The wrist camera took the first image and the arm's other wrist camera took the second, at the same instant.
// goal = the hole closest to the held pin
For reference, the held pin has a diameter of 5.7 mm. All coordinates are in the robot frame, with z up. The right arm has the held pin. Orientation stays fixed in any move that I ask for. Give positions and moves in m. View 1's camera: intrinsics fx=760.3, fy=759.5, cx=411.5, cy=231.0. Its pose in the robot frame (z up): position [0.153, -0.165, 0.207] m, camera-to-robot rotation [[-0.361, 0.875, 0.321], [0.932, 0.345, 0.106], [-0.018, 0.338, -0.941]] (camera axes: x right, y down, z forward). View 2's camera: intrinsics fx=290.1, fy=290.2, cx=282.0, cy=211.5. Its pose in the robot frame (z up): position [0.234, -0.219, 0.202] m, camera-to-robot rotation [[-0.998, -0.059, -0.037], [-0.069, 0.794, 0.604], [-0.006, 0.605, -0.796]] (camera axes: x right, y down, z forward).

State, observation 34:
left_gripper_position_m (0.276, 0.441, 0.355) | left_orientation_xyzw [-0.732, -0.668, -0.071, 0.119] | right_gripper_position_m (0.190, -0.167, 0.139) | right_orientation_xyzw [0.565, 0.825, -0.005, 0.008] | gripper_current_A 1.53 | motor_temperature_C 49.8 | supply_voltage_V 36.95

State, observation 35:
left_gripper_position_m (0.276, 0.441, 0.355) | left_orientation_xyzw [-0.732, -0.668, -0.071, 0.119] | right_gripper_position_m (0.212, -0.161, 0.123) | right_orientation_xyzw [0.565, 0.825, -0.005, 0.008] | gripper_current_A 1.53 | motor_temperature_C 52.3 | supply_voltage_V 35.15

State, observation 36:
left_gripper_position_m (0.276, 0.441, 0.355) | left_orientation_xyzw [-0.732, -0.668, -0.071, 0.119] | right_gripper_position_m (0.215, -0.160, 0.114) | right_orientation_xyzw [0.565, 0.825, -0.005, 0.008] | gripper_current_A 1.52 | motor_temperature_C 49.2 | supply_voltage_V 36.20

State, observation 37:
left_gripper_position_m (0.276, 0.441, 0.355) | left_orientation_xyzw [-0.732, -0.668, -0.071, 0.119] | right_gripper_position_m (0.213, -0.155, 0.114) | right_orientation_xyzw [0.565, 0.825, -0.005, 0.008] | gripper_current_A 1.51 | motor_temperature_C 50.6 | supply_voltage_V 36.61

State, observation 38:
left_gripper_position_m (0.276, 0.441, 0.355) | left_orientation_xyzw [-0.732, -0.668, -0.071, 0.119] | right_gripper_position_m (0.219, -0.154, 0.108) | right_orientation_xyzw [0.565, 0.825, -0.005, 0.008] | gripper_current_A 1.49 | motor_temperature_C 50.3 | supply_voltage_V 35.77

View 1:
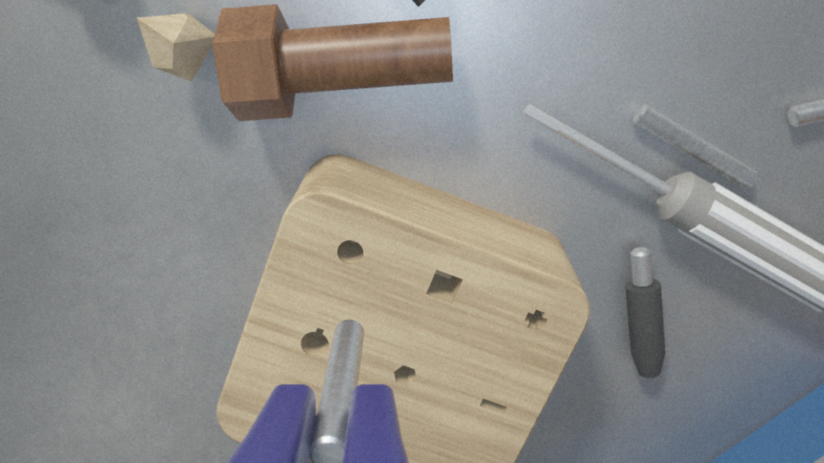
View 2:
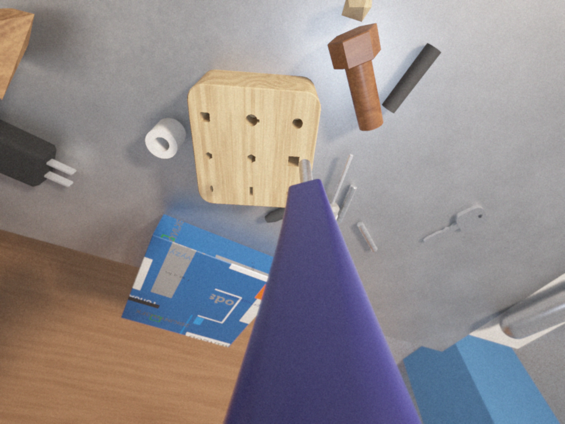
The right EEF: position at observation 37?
(0.213, -0.155, 0.114)
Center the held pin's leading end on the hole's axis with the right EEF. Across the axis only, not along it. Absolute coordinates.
(0.221, -0.157, 0.108)
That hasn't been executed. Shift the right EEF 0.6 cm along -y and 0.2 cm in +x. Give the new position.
(0.221, -0.160, 0.108)
